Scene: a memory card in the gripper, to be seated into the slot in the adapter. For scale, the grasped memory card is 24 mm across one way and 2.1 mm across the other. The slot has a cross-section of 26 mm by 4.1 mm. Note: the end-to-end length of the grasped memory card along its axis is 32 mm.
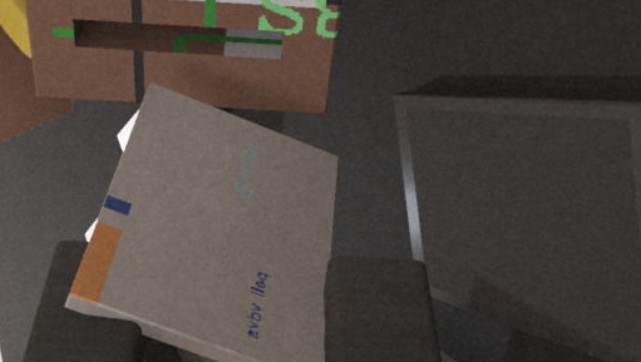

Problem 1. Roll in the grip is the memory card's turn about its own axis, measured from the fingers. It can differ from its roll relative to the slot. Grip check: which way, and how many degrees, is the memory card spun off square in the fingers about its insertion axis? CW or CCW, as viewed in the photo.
CW 19°
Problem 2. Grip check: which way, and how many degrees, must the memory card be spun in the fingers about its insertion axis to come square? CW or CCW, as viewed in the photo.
CCW 19°
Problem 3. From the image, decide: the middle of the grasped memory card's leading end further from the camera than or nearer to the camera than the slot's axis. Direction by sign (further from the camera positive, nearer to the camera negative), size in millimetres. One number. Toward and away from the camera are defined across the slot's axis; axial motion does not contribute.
4.4
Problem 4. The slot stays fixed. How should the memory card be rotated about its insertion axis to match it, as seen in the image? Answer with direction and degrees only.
counterclockwise 19 degrees
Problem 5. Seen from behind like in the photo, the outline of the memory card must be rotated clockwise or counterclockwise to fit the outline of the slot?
counterclockwise
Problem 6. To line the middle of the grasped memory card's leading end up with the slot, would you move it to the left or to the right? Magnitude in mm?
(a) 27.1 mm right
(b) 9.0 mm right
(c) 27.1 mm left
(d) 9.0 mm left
d
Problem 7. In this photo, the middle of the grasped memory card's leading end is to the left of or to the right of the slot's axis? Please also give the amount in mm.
Right, 9.0 mm
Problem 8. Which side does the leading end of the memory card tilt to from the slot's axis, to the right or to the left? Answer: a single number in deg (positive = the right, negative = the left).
5
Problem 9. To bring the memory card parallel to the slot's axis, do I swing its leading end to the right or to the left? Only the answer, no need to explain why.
Left
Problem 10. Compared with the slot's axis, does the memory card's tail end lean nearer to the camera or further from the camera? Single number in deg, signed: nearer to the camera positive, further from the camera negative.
-1
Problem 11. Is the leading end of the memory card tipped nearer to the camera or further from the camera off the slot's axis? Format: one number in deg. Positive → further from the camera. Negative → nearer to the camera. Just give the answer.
-1
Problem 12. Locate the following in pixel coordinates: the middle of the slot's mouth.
(178, 39)
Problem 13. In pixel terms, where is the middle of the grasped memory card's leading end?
(242, 124)
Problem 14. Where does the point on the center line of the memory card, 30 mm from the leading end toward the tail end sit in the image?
(197, 328)
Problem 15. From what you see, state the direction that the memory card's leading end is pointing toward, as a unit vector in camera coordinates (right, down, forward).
[0.12, -0.60, 0.79]
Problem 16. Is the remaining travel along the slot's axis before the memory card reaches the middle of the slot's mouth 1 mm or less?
No
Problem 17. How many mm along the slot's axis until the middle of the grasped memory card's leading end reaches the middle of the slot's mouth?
10.0 mm
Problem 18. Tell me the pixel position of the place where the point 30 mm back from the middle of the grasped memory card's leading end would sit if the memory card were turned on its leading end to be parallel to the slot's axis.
(228, 329)
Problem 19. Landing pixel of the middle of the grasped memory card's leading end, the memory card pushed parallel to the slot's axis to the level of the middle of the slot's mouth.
(246, 76)
